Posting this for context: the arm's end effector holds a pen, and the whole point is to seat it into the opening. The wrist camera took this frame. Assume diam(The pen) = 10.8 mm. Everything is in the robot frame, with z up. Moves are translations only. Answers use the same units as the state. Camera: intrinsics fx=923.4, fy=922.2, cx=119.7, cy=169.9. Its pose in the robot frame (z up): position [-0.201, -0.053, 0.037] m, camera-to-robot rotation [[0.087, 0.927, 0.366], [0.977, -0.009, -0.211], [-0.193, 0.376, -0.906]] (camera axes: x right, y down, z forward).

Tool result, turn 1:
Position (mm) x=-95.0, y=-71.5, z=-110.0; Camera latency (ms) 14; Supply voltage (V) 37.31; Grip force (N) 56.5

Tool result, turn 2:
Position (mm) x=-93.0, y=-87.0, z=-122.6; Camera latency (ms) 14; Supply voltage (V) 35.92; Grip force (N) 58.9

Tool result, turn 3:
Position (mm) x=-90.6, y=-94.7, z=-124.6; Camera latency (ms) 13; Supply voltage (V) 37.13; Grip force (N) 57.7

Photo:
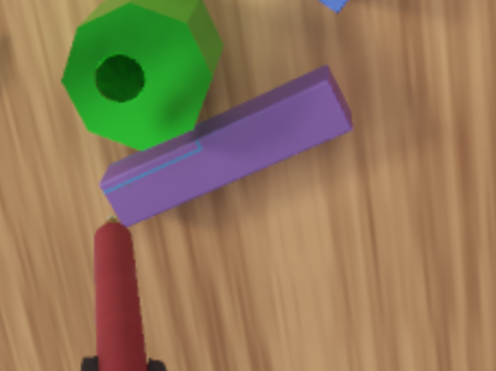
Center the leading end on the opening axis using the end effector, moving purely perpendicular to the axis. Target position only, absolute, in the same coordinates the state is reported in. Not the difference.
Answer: x=-121.2, y=-96.7, z=-124.6
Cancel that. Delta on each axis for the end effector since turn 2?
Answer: x=2.4, y=-7.7, z=-2.0
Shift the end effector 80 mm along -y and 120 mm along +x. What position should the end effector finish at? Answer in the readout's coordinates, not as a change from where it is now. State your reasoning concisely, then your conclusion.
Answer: Now at x=-90.6, y=-94.7, z=-124.6
Move by x=120.0, y=-80.0, z=0.0
x: -90.6 + 120.0 = 29.4
y: -94.7 - 80.0 = -174.7
z: -124.6 + 0.0 = -124.6
So: x=29.4, y=-174.7, z=-124.6
